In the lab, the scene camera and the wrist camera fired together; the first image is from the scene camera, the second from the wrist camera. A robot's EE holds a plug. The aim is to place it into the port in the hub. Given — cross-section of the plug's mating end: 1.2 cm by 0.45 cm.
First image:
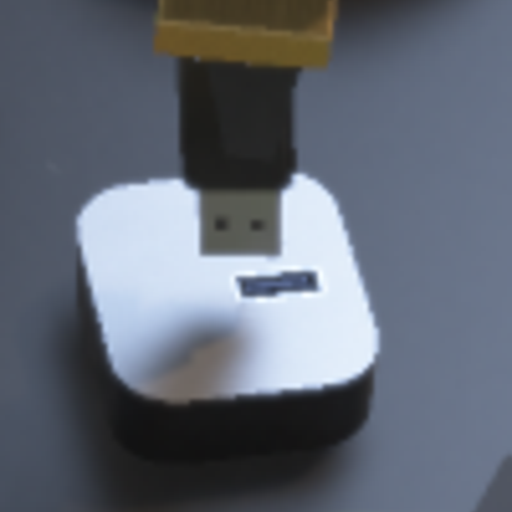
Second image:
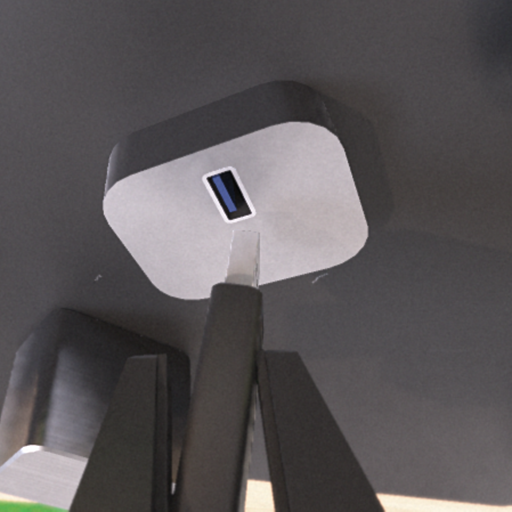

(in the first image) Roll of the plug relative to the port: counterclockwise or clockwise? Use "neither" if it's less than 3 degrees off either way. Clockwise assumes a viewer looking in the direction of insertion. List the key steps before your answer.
Across its tip, its midline runs from (201, 249) to (281, 250)
Matched to the port, that would run from (201, 255) to (281, 244)
So it's rolled about 17° clockwise
So: Clockwise
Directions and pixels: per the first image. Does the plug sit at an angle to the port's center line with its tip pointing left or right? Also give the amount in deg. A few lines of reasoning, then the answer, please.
Tip at (241, 249)
10 mm back along its center line: (239, 191)
If it were straight, that would be at (244, 201)
The difference has a component of 6.1 px left
At about 6.81 px/mm, that's 6.1 / 6.81 = 0.9 mm
Its rear end leans asin(0.9 / 10) = 5° that way, so its tip points right
So: Right, 5 degrees
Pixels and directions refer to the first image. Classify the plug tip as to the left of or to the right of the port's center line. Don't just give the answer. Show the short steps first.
Tip at (241, 249), port at (278, 284)
Gap along the axis ≈ 8.5 mm
Pushed straight in, it lands at (238, 290)
Its miss has a component of 39.2 px left
Scale that way ≈ 6.69 px/mm
Offset = 39.2 / 6.69 = 5.9 mm
So: Left
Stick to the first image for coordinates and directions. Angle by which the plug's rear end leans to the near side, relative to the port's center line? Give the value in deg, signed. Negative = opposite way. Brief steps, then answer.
If it were straight, the plug would be seen about 46° from end-on
It's seen about 59° from end-on
Its rear end leans 59 - 46 = 13° to the far side, so its tip points to the near side
So: -13
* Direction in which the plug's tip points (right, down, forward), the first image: [0.06, 0.85, 0.52]
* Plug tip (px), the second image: (247, 250)
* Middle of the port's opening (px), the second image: (229, 196)
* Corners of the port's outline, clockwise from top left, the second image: (205, 177), (230, 169), (252, 213), (228, 220)
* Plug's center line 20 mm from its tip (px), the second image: (232, 353)
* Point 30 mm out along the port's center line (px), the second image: (248, 337)
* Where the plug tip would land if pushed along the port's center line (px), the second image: (242, 216)
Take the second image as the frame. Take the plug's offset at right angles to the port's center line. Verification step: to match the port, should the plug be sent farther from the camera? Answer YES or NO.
NO
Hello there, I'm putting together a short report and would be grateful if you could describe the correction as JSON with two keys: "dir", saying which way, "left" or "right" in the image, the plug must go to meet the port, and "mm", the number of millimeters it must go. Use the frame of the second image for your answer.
{"dir": "left", "mm": 1.8}
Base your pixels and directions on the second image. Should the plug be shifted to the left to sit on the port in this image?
Yes
